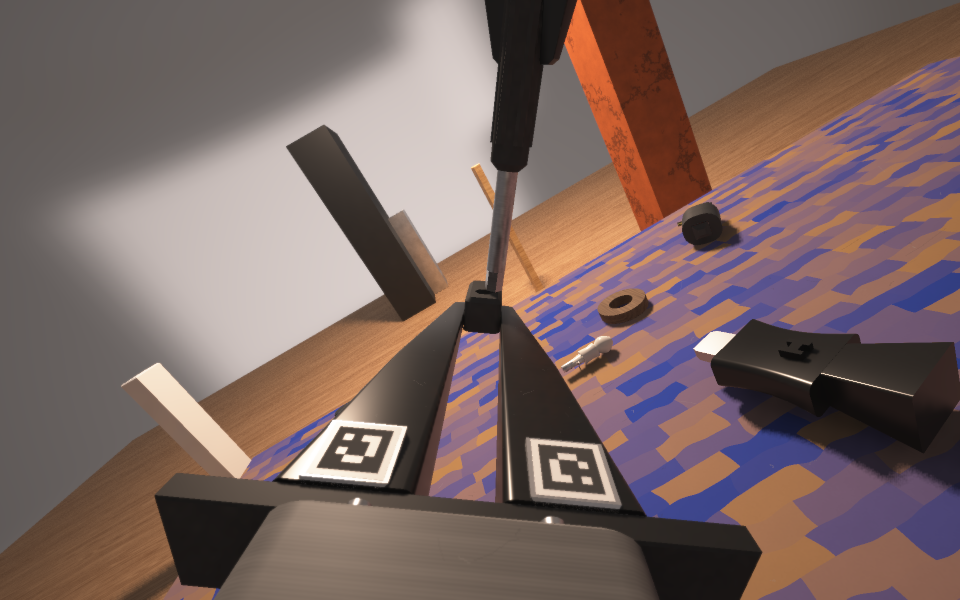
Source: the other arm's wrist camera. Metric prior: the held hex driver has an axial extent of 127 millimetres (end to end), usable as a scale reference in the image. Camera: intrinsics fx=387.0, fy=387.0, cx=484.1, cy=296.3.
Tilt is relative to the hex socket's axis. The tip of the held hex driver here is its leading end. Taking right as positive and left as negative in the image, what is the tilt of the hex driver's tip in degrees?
-2°
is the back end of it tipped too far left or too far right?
right
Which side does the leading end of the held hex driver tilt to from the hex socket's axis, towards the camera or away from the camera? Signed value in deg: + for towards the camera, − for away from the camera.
-7
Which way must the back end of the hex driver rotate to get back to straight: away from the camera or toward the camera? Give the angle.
Away from the camera, 7°
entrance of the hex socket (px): (483, 291)
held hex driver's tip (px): (493, 289)
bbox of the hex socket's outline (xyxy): [475, 289, 492, 294]
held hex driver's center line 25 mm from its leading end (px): (499, 238)
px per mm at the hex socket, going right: 2.1
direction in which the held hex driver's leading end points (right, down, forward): [-0.10, 0.90, 0.41]
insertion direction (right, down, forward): [-0.08, 0.95, 0.30]
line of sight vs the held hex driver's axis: 67°
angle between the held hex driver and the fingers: 6°
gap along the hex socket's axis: 1 mm
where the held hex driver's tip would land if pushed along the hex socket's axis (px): (493, 291)
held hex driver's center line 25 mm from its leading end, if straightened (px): (498, 236)
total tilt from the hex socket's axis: 7°
